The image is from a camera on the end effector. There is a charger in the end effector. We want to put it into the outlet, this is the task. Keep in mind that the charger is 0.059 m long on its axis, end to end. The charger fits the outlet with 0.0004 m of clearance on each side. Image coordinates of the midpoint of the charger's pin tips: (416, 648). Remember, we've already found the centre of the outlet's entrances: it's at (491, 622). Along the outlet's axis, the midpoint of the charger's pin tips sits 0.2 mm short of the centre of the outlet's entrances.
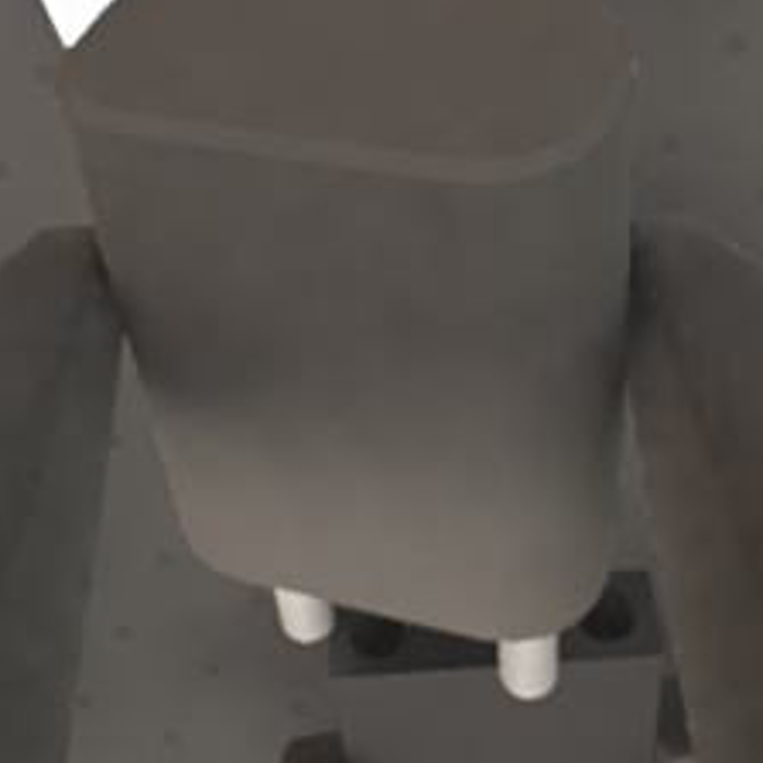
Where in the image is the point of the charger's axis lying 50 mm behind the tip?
(354, 176)

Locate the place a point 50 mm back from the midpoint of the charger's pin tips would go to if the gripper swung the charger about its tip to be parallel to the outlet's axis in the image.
(354, 176)

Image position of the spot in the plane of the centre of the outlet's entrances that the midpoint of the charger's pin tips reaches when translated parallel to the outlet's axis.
(416, 649)

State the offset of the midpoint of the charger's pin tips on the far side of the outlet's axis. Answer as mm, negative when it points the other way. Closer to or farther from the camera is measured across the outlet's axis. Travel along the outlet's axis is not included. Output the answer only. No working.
-1.9

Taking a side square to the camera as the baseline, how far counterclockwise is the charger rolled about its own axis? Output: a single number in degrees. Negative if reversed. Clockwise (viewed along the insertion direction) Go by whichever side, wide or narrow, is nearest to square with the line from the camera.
-25

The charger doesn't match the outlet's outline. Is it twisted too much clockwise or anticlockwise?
clockwise

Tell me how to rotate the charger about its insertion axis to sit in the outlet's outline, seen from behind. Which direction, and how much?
Counterclockwise, 20 degrees

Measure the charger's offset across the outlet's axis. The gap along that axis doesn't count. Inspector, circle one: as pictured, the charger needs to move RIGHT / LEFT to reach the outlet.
Right

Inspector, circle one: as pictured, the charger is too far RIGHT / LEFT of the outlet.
Left

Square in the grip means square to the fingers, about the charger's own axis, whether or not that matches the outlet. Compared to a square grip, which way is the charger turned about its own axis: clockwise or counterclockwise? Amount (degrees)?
Clockwise, 20°
